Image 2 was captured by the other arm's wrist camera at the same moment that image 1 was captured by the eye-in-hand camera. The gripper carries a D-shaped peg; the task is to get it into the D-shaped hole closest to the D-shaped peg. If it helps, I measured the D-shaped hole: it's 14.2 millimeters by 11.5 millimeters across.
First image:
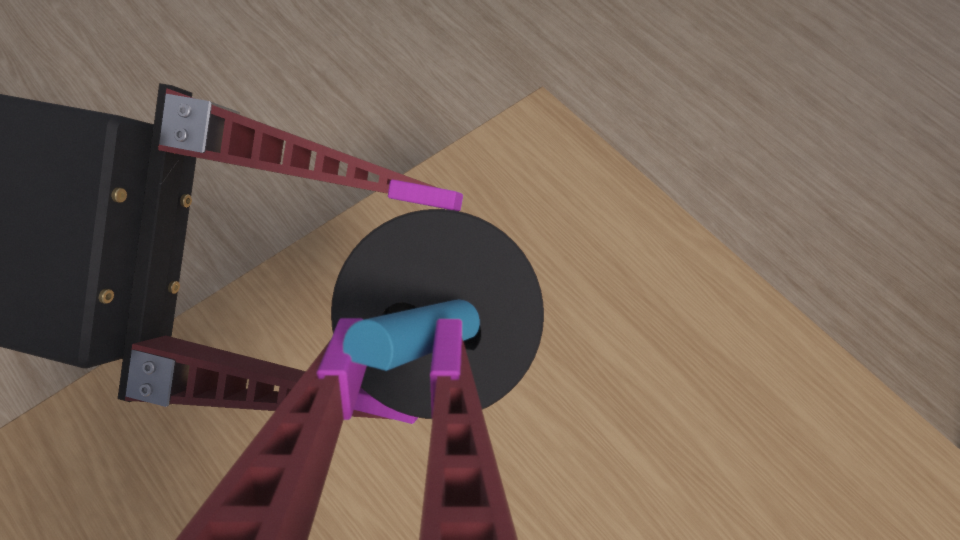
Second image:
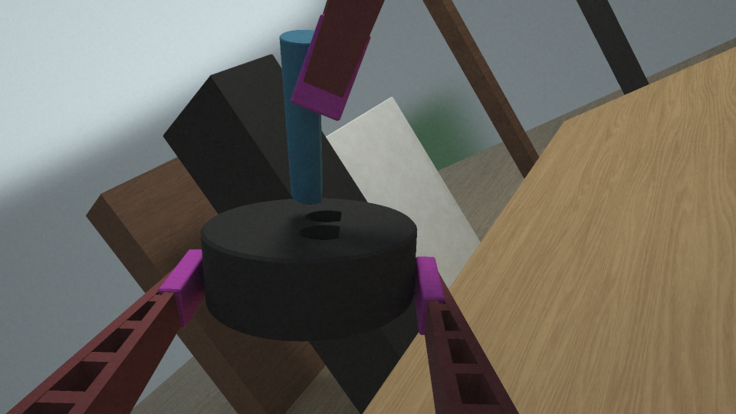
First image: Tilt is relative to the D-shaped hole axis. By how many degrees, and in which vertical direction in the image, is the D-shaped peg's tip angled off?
2.4° down

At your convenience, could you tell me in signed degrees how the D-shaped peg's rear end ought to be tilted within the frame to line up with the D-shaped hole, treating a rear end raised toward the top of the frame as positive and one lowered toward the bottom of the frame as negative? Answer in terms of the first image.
-2.4°

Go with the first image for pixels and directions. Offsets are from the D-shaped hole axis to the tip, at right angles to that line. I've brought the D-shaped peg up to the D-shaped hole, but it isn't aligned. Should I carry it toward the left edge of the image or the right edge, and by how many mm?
The left edge, 1 mm

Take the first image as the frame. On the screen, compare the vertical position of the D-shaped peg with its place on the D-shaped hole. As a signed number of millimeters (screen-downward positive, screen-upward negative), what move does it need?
+5 mm

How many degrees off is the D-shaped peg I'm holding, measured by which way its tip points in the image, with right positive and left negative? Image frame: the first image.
22.2°

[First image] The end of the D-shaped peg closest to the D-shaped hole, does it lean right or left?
It leans right.
